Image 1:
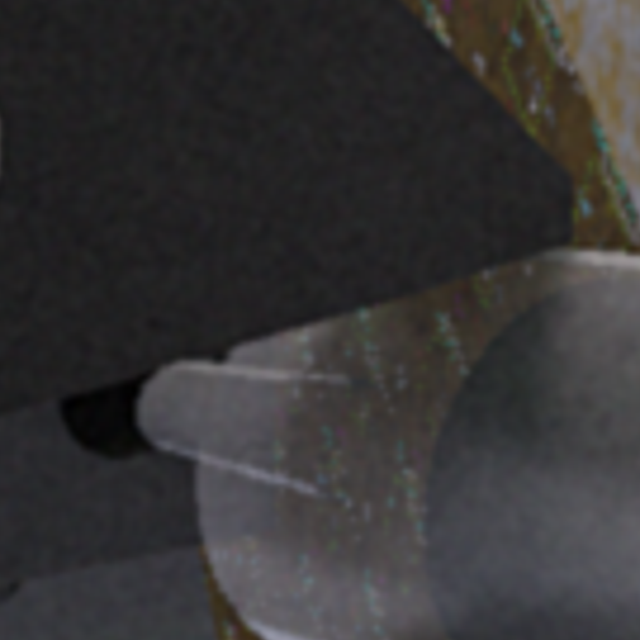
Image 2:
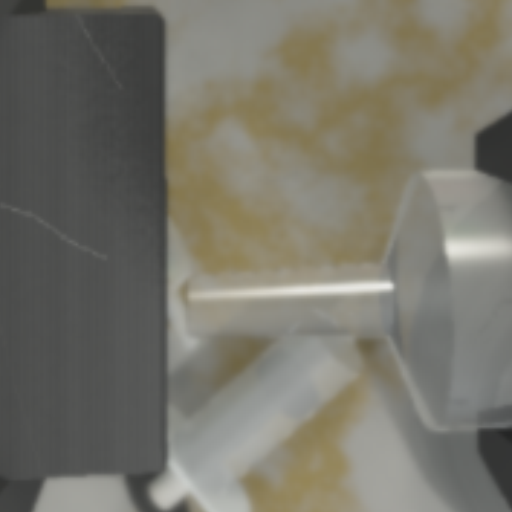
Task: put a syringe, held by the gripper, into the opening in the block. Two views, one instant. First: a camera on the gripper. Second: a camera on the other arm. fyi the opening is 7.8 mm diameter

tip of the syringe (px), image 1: [179, 405]
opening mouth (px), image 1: [128, 385]
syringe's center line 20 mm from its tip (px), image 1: [404, 450]
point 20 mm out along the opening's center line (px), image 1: [346, 427]
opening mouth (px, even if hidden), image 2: [164, 299]
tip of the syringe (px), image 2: [187, 306]
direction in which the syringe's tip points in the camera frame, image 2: [-0.99, 0.01, -0.11]
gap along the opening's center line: 1.8 mm
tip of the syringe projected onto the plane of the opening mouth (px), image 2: [164, 307]
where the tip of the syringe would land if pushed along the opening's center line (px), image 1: [161, 401]
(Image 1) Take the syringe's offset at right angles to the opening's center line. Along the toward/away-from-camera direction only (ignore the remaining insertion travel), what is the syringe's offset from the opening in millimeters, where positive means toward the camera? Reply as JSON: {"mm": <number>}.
{"mm": -2.1}
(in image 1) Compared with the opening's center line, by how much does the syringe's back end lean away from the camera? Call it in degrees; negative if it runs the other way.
0
